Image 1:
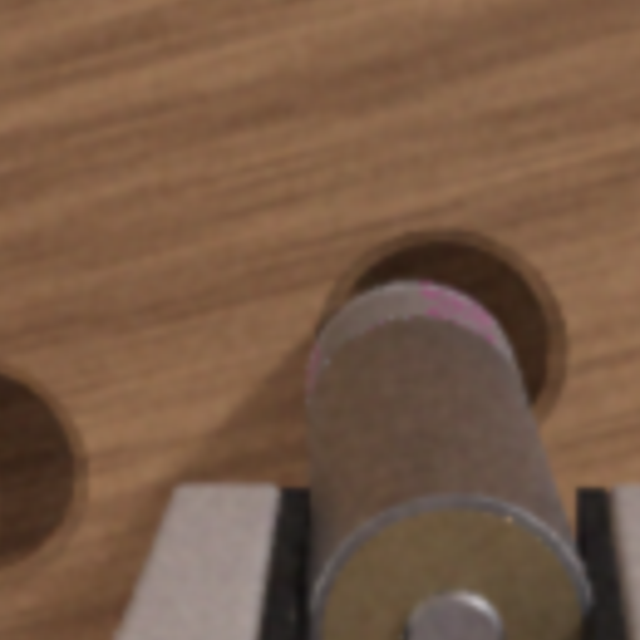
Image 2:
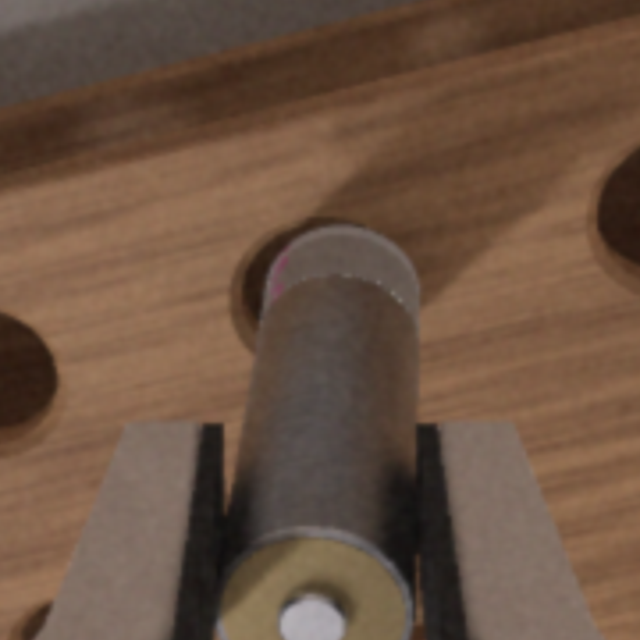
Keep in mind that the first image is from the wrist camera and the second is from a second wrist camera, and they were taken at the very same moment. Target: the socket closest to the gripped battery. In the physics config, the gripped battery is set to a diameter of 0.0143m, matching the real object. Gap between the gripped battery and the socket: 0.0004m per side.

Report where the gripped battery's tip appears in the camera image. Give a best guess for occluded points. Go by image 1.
(411, 384)
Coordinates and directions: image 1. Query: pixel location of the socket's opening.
(441, 353)
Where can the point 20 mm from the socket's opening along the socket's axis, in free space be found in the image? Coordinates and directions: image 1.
(440, 434)
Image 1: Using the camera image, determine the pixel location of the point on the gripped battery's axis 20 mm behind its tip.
(424, 465)
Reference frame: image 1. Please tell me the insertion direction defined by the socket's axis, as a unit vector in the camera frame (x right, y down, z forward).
[0.00, -0.26, 0.96]
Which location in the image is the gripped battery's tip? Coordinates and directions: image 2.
(343, 293)
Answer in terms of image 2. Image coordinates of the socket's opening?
(321, 301)
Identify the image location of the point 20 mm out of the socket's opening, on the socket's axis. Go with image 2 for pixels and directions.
(321, 405)
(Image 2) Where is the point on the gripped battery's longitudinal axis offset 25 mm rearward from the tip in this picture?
(330, 431)
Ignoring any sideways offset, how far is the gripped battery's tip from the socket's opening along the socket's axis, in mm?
2 mm
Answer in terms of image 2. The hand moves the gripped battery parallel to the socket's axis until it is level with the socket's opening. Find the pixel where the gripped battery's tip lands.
(342, 285)
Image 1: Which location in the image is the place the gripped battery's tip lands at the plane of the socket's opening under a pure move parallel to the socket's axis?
(411, 377)
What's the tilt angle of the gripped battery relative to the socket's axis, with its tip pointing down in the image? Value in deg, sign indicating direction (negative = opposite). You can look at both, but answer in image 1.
1
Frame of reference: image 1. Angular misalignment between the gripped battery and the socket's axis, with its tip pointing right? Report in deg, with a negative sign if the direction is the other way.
-3
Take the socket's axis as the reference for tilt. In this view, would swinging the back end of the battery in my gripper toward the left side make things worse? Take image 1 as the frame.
No
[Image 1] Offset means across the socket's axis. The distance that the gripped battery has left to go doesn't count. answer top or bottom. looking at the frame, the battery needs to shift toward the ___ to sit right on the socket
top
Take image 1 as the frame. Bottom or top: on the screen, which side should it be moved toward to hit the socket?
top
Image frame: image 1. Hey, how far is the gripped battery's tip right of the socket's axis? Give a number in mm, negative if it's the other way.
-2
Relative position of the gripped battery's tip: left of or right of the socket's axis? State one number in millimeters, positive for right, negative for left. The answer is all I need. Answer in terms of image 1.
-2
